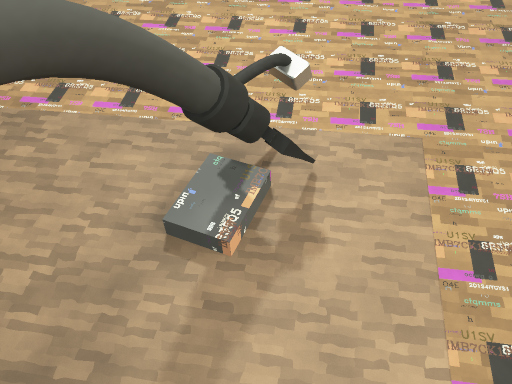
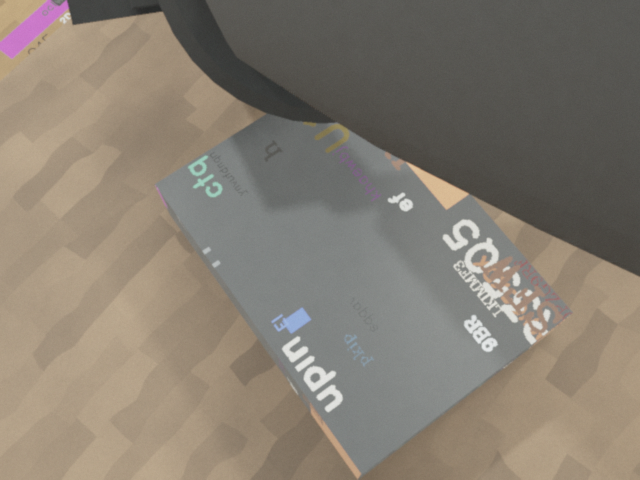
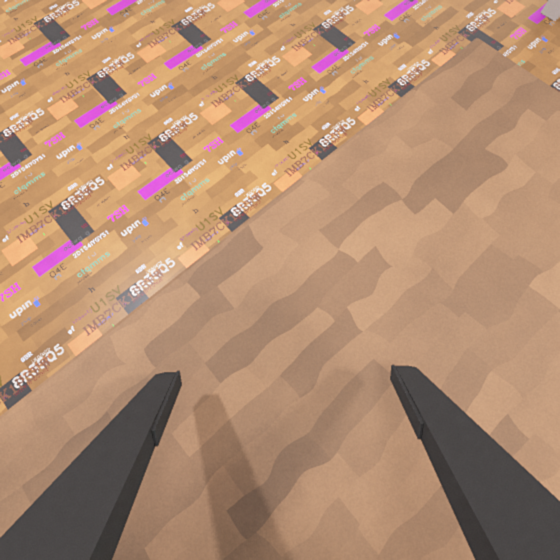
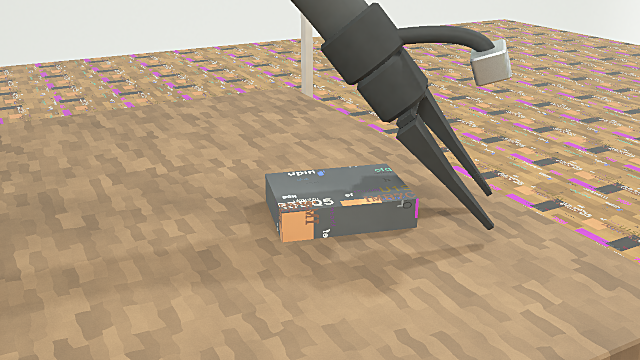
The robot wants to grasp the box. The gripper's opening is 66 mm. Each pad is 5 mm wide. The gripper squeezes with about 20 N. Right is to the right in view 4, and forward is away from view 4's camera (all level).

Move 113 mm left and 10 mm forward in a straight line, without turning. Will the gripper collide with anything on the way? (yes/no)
yes
